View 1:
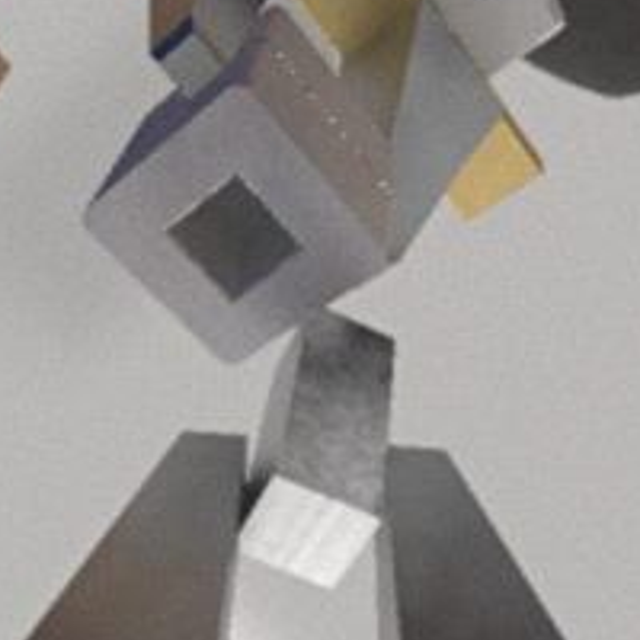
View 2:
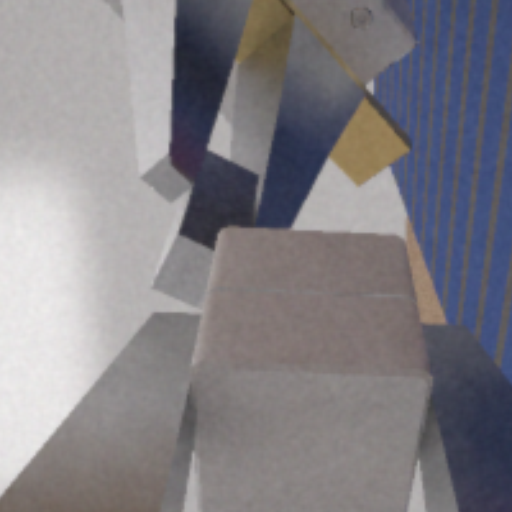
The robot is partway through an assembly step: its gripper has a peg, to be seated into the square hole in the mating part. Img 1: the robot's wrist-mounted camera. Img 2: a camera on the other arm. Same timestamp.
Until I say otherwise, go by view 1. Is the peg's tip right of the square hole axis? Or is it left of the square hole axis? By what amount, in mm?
11.8 mm right
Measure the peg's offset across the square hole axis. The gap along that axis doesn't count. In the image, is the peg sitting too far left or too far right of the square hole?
Right
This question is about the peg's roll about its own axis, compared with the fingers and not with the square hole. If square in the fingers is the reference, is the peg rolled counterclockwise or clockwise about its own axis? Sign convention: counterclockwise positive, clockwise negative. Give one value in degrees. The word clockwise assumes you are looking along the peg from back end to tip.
-20
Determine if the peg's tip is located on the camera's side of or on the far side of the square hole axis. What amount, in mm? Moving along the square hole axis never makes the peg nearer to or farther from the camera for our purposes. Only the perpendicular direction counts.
7.3 mm to the far side
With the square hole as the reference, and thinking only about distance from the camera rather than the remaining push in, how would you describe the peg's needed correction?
Closer to the camera
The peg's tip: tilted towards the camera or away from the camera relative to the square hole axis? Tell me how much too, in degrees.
1° away
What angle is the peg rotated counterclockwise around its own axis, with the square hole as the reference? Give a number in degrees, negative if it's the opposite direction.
+26
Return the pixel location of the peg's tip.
[334, 354]
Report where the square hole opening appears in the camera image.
[233, 240]
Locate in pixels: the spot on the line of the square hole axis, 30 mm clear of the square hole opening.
[161, 446]
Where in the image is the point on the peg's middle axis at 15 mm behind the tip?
[317, 453]
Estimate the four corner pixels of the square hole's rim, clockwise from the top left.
[165, 231], [236, 175], [302, 249], [231, 299]
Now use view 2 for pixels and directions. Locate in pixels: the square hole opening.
[307, 308]
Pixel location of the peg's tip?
[196, 276]
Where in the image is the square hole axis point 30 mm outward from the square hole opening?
[309, 194]
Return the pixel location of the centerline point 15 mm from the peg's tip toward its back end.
[212, 217]
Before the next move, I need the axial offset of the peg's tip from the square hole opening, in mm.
3.7
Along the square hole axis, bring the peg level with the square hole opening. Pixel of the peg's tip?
[192, 293]
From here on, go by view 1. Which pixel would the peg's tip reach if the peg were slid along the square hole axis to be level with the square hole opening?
[337, 333]
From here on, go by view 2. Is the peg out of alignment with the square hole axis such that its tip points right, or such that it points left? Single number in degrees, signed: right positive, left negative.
-1
